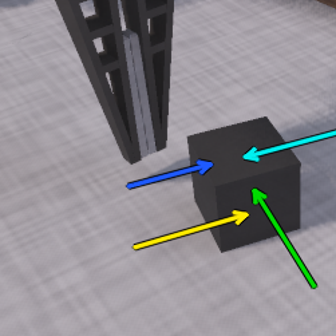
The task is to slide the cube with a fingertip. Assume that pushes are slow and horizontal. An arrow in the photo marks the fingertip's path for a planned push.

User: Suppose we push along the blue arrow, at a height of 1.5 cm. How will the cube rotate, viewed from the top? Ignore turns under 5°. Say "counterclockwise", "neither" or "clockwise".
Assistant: clockwise
